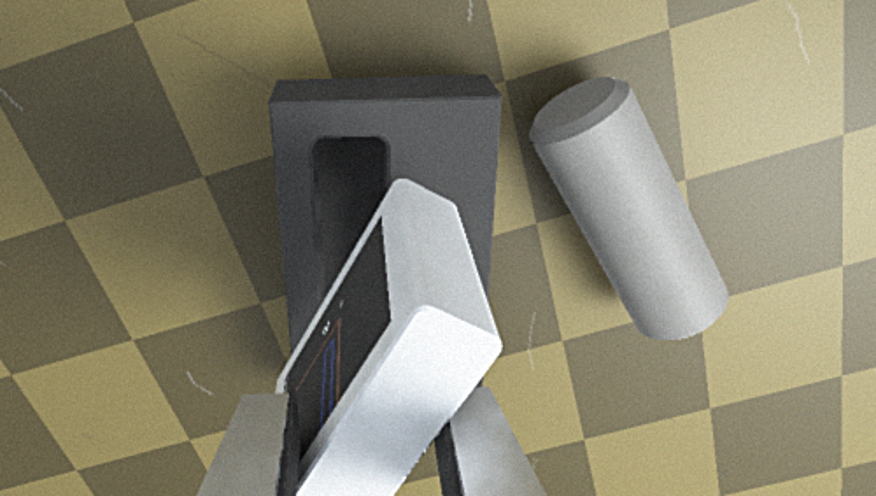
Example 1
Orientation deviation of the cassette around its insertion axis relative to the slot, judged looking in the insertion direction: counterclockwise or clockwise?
clockwise

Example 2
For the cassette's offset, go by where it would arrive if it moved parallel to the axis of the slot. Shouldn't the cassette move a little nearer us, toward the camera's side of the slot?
Yes

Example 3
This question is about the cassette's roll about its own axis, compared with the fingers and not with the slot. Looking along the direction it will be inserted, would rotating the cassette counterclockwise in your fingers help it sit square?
Yes

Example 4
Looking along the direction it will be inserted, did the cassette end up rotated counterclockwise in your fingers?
No

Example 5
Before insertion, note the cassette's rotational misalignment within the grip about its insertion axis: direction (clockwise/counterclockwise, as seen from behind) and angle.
Clockwise, 29.7°

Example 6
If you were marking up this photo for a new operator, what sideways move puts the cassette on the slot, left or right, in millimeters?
Left, 1.4 mm

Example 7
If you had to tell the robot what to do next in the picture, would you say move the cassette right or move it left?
I'd say move it left.
